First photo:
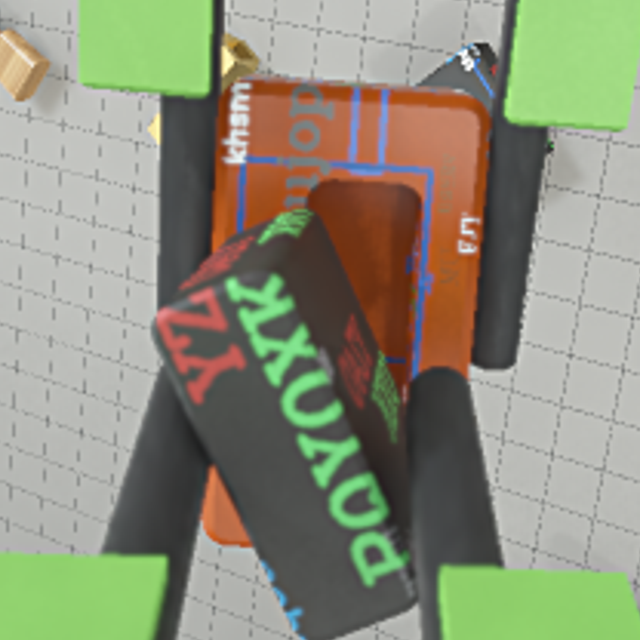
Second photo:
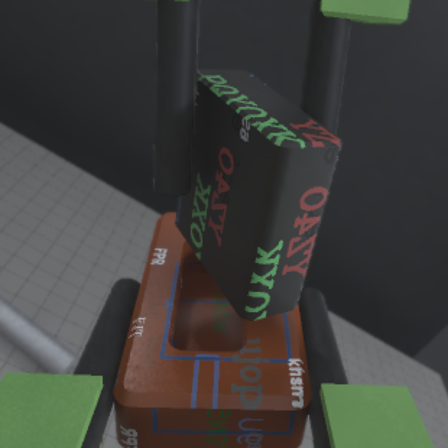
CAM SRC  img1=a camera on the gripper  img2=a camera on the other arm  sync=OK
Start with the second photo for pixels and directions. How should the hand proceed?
Swing the held block's tail end 5° to the left, pivoting on its leading end. Turn it 27° clockwise, as seen from its tail end. Shift the held block 5 mm to the left and 3 mm toward the viewer. Then push it straight in.
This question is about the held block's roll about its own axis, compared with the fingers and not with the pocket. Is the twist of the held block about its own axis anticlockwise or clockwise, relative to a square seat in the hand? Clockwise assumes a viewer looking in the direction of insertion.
Anticlockwise
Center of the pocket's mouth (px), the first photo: (357, 326)
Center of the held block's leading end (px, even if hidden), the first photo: (325, 353)
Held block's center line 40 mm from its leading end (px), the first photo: (294, 449)
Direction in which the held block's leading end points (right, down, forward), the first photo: [0.00, -0.20, 0.98]
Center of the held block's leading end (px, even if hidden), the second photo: (231, 262)
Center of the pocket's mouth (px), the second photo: (211, 287)
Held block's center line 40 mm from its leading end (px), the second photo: (257, 123)
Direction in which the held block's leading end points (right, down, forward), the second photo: [-0.19, 0.85, 0.49]
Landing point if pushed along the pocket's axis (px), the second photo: (229, 281)
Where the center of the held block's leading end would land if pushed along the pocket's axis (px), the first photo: (325, 341)
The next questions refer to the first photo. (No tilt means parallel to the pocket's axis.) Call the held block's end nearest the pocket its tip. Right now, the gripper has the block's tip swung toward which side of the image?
Right
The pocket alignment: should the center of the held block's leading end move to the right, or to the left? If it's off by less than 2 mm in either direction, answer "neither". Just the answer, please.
Right
